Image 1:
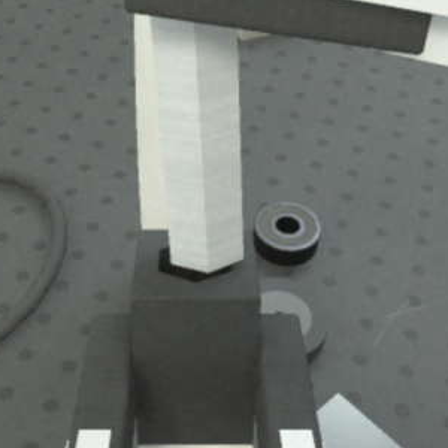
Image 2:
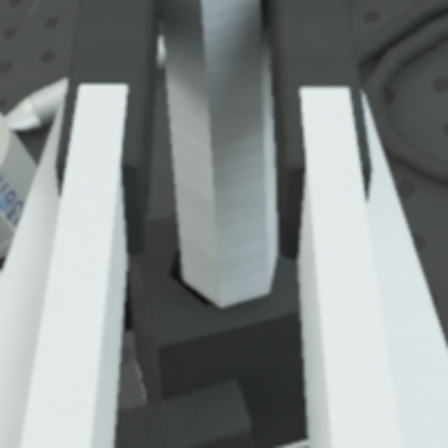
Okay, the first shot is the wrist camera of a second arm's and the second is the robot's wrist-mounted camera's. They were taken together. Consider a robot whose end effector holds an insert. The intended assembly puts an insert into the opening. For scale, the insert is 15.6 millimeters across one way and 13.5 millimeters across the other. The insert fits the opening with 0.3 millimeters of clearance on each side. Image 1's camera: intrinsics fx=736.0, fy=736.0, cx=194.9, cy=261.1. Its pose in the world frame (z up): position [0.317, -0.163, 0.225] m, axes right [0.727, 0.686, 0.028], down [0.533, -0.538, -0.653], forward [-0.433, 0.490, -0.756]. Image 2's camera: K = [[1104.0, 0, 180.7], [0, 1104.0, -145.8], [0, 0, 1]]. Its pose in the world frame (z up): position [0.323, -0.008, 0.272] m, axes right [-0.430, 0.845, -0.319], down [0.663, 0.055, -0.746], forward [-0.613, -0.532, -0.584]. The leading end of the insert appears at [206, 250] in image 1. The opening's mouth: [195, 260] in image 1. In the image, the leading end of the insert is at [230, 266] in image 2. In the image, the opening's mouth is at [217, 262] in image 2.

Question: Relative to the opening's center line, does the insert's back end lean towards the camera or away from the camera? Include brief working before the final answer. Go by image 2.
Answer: Tip at [230, 266]
50 mm back along its center line: [216, 9]
If it were straight, that would be at [228, 21]
The difference has a component of 12.3 px away from the camera
At about 4.8 px/mm, that's 12.3 / 4.8 = 2.6 mm
Its back end leans asin(2.6 / 50) = 3° that way, so its tip points towards the camera
=> Away

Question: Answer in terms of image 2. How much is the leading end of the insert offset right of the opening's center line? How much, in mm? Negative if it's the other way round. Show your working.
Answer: Tip at [230, 266], opening at [217, 262]
Gap along the axis ≈ 1.2 mm
Pushed straight in, it lands at [230, 271]
Its miss has a component of 12.7 px right
Scale that way ≈ 6.3 px/mm
Offset = 12.7 / 6.3 = 2.0 mm
=> 2.0

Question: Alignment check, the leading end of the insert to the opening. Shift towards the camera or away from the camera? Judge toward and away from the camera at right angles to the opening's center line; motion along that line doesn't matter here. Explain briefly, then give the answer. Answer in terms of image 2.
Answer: Image 2: tip at [230, 266], opening at [217, 262]
Image 1: tip at [206, 250], opening at [195, 260]
Let g be the gap along the axis, d the offset away from image 2's camera, and s the offset to the right in image 2
s ≈ 2.0 mm
In image 2 it looks -0.5 mm out along the axis: 0.62 g + 0.79 d - 0.01 s = -0.5
In image 1 it looks 2.1 mm across the axis (right is positive): -0.96 d + 0.28 s = 2.1
Solving: g = 1.3 mm, d = -1.6 mm
=> Away

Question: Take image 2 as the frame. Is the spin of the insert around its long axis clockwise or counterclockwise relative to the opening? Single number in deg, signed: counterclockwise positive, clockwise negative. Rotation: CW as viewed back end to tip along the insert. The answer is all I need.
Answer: 2

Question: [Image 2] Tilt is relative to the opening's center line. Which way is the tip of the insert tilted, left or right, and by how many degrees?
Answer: Right, 2 degrees

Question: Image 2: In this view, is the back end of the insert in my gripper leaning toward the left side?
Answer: Yes
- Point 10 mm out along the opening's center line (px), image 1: [195, 213]
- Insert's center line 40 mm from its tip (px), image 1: [194, 41]
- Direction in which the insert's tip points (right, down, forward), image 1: [0.06, 0.85, 0.53]
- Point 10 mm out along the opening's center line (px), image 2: [217, 220]
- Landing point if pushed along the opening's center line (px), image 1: [206, 256]

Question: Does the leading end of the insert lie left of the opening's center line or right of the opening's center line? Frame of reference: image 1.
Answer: Right

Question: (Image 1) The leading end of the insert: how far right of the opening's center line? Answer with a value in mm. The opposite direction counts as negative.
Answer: 2.1

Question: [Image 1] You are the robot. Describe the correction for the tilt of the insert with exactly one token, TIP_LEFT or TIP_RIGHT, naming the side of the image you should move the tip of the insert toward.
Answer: TIP_LEFT

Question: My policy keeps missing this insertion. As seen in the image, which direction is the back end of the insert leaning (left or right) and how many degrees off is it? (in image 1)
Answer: Left, 3 degrees
